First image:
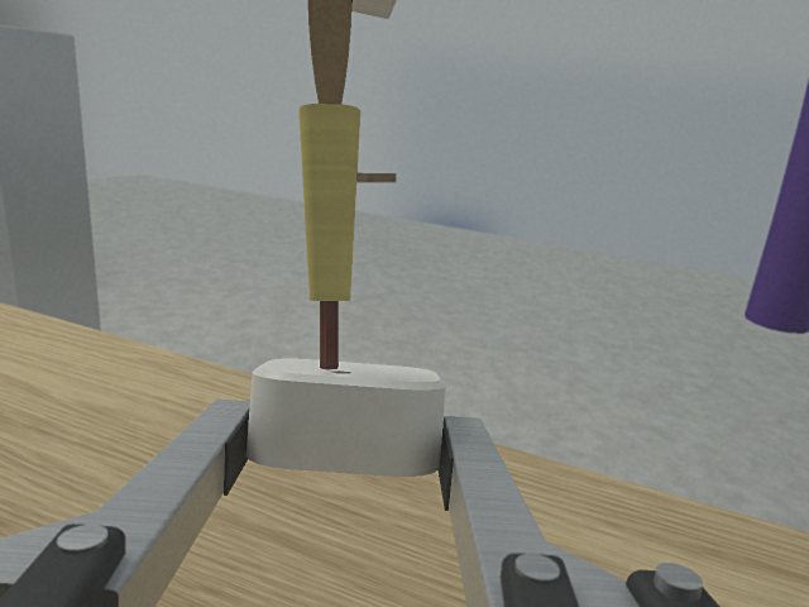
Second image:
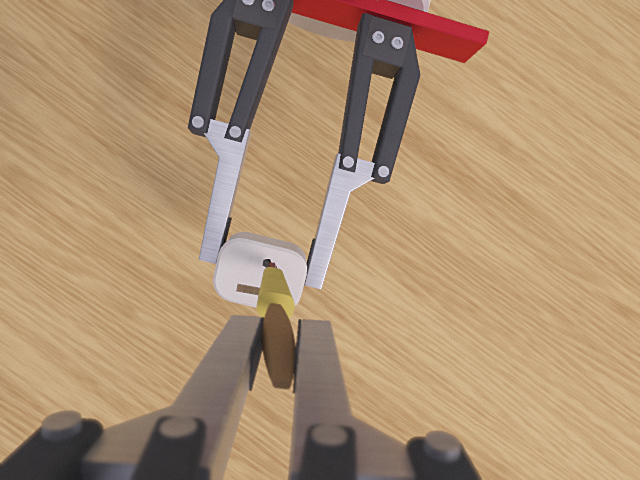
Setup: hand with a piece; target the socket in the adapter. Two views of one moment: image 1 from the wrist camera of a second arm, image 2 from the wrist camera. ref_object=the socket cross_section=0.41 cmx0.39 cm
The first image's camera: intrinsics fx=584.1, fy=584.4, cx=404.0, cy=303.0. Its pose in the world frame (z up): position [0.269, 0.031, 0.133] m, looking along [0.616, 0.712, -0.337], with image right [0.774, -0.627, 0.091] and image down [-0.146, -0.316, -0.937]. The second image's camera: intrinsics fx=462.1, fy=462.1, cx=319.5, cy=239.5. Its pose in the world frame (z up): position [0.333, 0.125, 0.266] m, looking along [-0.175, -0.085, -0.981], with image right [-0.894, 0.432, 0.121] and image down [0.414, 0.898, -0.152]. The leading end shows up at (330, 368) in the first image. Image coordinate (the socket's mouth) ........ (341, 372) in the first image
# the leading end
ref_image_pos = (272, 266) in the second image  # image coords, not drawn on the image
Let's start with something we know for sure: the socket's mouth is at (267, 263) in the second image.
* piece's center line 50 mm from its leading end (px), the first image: (330, 92)
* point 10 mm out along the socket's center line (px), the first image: (345, 317)
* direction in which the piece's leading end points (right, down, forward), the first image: [0.00, 1.00, 0.01]
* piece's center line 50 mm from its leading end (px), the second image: (275, 310)
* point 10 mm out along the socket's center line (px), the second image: (265, 269)
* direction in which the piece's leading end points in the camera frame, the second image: [-0.12, -0.20, 0.97]
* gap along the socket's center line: 0.5 mm
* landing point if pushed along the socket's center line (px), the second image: (272, 265)
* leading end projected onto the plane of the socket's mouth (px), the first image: (329, 371)
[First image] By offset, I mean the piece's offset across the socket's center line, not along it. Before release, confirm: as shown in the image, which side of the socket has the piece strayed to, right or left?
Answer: Left
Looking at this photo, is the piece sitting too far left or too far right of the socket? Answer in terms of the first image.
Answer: It's sitting too far left.
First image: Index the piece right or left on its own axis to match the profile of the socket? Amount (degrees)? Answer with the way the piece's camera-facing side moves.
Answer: left, 2 deg
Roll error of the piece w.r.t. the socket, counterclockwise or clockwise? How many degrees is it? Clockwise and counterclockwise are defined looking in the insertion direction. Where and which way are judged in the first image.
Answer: counterclockwise, 2 deg
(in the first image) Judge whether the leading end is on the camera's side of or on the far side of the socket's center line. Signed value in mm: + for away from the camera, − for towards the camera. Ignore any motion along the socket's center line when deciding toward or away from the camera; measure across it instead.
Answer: +0.6
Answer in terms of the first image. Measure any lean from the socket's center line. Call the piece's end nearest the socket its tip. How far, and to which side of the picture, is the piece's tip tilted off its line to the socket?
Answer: 4° to the right
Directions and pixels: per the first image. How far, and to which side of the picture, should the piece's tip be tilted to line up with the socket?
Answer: 4° to the left
